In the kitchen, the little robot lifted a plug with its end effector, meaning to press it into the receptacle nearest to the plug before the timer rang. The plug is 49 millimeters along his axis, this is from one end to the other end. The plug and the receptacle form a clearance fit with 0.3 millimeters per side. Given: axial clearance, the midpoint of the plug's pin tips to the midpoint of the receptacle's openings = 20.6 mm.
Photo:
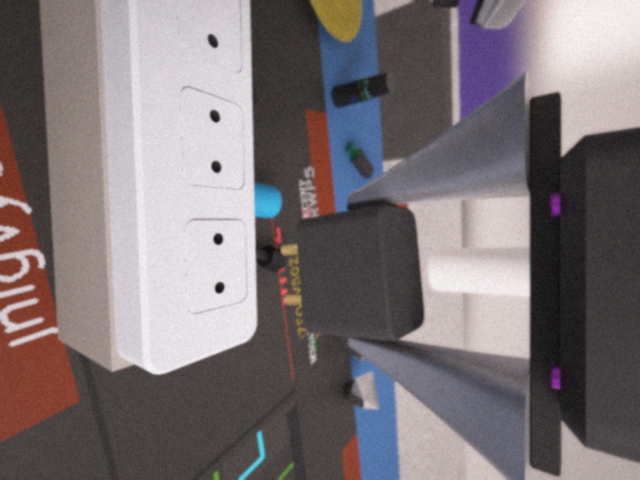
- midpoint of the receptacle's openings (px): [219, 263]
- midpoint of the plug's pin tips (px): [285, 274]
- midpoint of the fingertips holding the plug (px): [351, 269]
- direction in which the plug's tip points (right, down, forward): [-0.78, 0.10, 0.61]
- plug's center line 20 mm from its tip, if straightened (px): [327, 279]
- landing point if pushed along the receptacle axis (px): [249, 270]
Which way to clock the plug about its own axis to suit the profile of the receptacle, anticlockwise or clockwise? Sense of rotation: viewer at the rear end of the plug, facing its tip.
anticlockwise
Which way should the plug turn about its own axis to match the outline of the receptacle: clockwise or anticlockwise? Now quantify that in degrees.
3° anticlockwise
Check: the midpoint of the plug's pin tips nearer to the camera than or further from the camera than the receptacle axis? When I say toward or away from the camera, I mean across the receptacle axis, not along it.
further
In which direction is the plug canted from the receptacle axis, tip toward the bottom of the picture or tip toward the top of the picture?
down
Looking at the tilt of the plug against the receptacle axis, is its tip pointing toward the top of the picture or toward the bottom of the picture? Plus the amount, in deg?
6° down
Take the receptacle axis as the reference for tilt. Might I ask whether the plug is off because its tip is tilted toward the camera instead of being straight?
No
